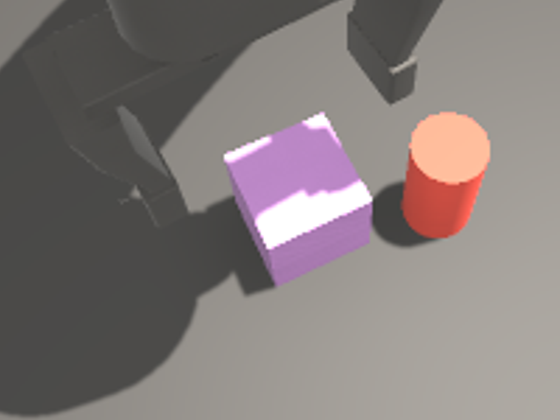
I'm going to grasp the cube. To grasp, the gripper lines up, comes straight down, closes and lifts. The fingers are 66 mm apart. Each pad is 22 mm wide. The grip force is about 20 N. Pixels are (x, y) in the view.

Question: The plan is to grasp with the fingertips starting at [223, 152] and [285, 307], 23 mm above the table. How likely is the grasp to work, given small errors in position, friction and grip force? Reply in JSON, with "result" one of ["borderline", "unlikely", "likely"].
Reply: {"result": "likely"}
